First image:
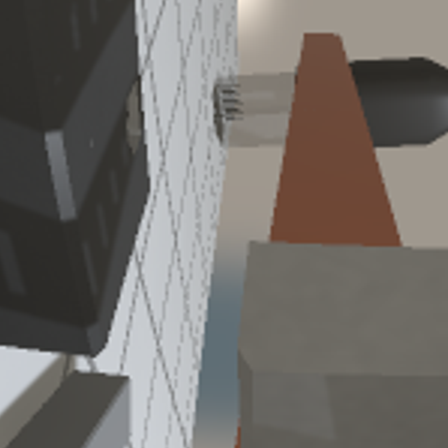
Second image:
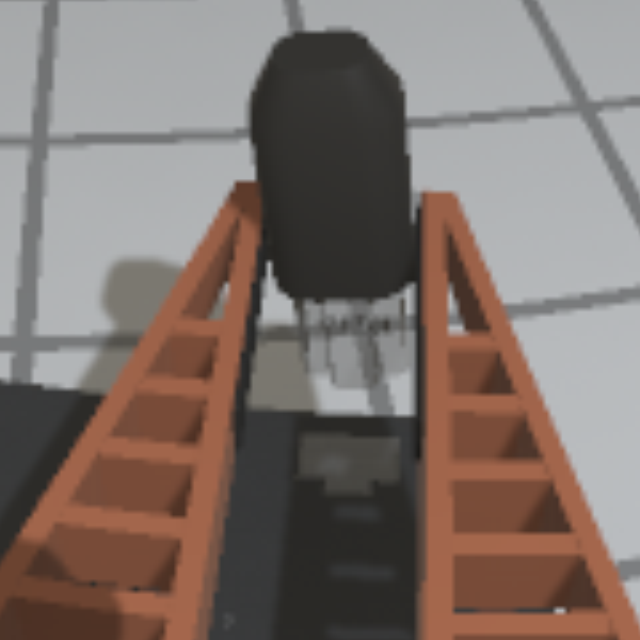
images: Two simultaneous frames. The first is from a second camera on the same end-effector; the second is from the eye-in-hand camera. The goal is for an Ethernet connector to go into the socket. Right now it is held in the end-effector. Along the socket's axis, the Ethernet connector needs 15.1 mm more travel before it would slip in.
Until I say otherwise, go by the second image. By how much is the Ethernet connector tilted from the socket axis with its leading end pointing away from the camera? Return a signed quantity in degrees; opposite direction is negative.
0

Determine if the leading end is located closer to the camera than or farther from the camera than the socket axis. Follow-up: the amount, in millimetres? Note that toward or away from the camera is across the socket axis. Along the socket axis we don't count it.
4 mm farther

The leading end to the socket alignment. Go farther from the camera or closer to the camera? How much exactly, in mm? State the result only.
4 mm closer

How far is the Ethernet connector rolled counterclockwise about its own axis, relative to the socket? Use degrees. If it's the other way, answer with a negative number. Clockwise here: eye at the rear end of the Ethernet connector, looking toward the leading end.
0
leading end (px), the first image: (218, 112)
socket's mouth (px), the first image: (134, 118)
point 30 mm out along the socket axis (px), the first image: (297, 126)
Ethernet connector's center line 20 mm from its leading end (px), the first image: (325, 106)
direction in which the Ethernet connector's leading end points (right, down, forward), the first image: [-1.00, 0.06, 0.04]
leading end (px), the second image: (357, 357)
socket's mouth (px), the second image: (349, 457)
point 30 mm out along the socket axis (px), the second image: (359, 291)
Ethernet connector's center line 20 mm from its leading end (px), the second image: (341, 234)
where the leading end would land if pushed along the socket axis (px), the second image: (352, 435)
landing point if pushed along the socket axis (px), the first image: (138, 108)

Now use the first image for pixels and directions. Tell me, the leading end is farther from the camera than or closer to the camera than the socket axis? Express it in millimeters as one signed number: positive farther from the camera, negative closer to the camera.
3
